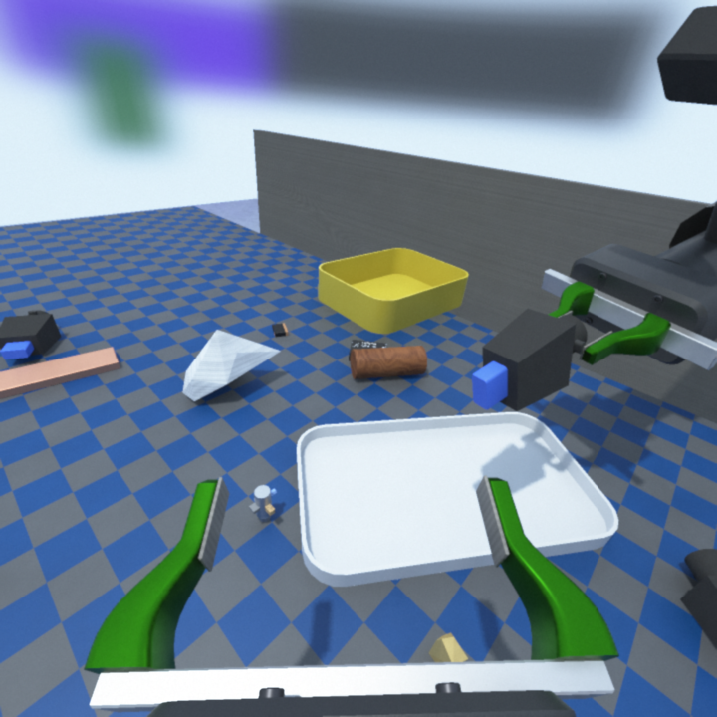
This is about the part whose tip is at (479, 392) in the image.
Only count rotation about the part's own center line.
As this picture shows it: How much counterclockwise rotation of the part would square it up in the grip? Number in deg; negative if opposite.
-9
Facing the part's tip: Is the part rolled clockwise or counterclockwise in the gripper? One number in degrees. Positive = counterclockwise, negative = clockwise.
9
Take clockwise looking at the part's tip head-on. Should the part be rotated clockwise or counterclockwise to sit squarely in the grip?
clockwise
